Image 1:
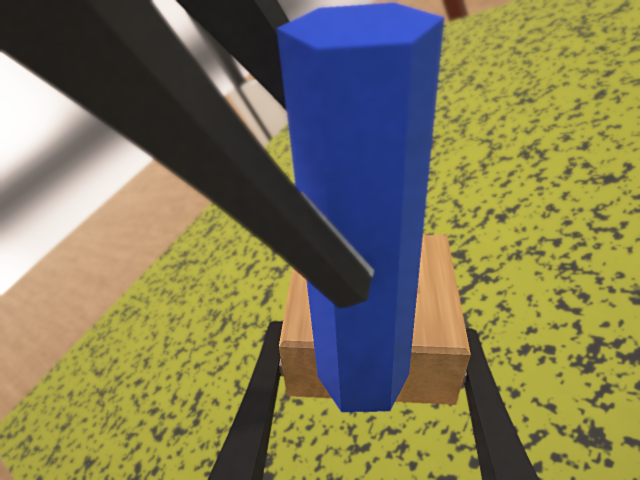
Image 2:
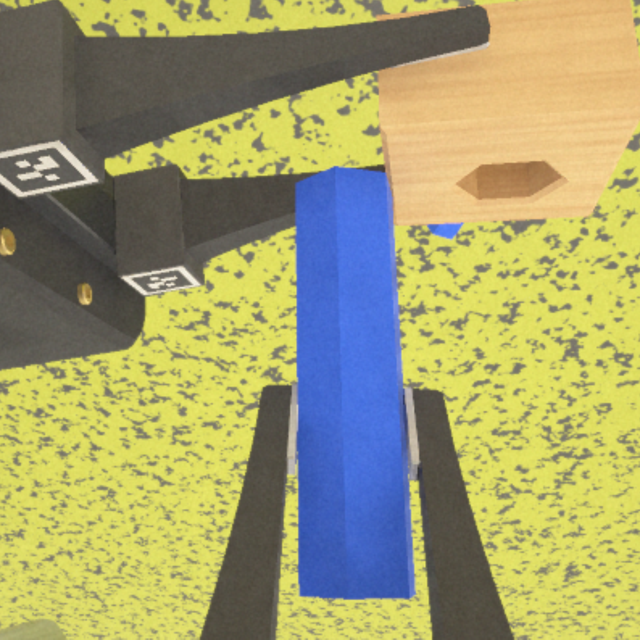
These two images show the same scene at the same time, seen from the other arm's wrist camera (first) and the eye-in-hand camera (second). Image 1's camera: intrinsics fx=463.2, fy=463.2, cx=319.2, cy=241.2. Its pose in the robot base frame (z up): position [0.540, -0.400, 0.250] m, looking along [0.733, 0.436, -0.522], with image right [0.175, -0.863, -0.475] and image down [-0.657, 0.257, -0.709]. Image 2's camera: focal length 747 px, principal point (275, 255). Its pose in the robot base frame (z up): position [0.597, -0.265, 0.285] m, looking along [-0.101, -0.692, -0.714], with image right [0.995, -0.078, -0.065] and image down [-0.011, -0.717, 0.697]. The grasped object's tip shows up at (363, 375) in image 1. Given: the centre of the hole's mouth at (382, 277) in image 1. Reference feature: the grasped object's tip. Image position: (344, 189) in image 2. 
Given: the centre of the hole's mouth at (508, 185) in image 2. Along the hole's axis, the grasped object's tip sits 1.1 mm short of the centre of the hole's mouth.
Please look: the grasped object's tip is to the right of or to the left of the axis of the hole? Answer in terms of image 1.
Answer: Left
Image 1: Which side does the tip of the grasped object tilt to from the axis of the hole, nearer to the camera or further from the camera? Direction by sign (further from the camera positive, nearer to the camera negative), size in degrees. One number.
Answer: -1
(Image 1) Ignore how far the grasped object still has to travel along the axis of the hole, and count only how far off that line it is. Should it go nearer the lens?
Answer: No
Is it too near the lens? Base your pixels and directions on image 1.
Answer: Yes
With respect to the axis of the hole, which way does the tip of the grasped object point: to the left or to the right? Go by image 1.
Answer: Right
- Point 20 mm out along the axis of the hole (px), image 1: (386, 218)
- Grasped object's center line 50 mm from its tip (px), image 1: (361, 178)
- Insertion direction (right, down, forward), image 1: [0.04, 0.75, 0.66]
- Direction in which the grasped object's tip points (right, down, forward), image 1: [0.07, 0.77, 0.64]
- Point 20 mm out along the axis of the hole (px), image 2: (516, 284)
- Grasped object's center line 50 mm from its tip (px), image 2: (353, 456)
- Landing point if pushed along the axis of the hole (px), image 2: (344, 184)
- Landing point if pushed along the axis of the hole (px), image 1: (363, 378)
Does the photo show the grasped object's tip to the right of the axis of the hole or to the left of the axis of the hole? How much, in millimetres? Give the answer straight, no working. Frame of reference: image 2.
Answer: Left, 30.8 mm
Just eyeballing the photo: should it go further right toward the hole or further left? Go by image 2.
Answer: It should go further right.
